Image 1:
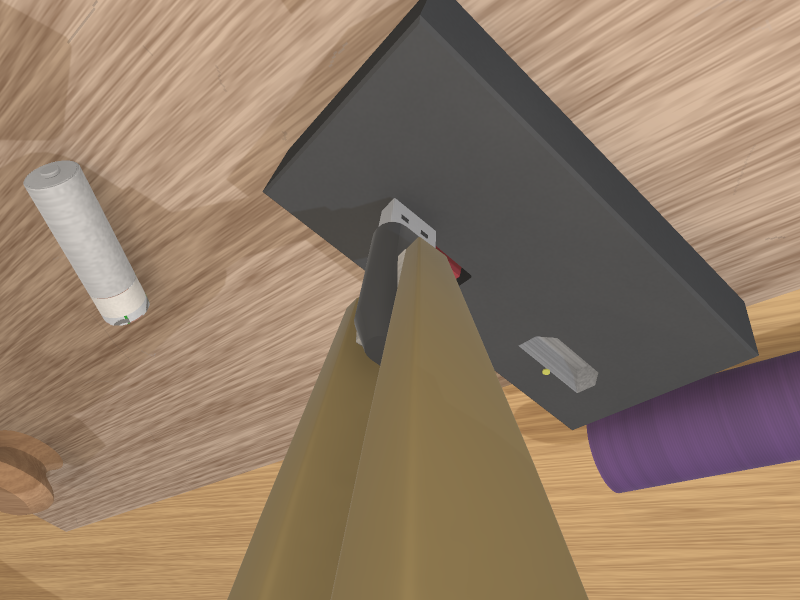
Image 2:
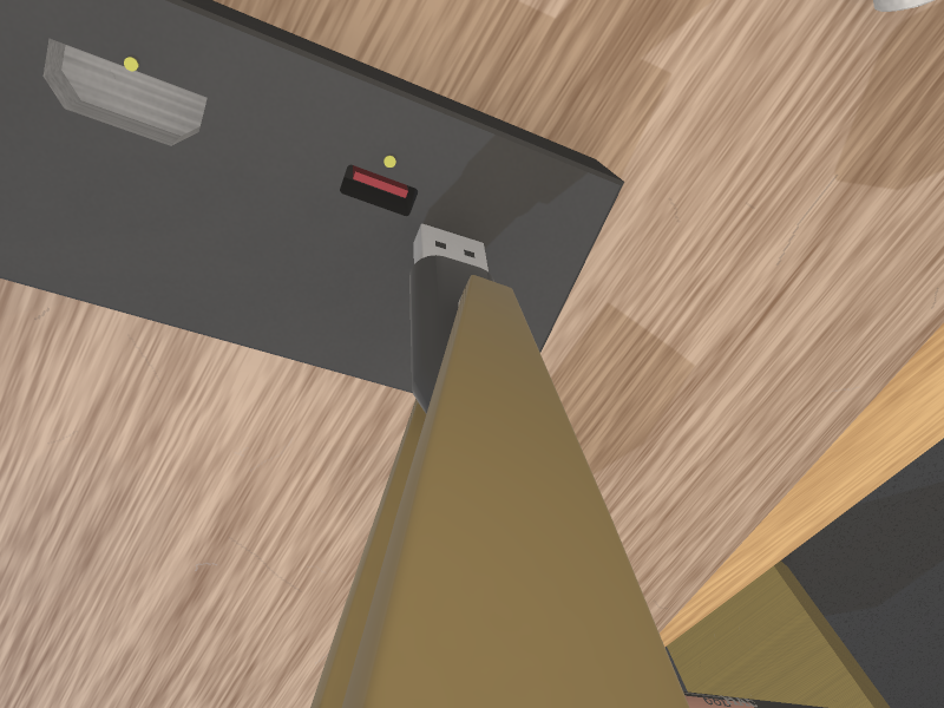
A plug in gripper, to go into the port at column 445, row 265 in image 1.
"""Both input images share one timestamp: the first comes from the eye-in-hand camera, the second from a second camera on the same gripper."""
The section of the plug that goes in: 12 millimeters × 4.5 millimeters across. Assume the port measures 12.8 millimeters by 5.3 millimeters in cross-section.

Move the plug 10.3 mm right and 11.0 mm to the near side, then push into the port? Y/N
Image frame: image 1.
No. That move goes the wrong way. Tilt the plug's tail end 5.3 deg left and 11.1 deg to the far side, pivoting on its tip. Shift the plug 10.3 mm right and 11.0 mm to the far side. Then guide it straight in.

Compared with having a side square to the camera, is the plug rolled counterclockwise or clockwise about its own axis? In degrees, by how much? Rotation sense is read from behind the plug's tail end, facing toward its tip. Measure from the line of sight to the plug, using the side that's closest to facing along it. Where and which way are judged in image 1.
34.2 deg clockwise

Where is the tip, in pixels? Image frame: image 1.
(409, 221)

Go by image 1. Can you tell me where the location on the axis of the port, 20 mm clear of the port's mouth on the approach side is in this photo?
(431, 328)

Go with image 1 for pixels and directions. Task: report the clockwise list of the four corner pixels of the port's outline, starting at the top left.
(417, 254), (432, 243), (472, 276), (456, 287)

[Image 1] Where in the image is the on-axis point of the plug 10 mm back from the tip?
(406, 244)

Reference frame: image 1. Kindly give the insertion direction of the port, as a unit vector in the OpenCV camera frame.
[0.19, -0.69, 0.70]

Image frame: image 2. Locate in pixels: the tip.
(448, 243)

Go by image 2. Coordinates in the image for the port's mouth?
(379, 191)

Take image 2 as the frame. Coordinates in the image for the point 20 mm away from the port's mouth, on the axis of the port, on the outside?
(383, 226)

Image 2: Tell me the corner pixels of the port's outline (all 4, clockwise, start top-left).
(348, 163), (419, 189), (408, 217), (338, 192)

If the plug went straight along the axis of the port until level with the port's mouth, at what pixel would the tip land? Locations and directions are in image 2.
(447, 240)

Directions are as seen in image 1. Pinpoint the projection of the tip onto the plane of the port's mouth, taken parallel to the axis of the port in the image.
(410, 217)

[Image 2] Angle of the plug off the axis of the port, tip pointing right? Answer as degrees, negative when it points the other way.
5.9

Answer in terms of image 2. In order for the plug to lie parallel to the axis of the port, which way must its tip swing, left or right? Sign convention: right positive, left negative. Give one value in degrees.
-5.9
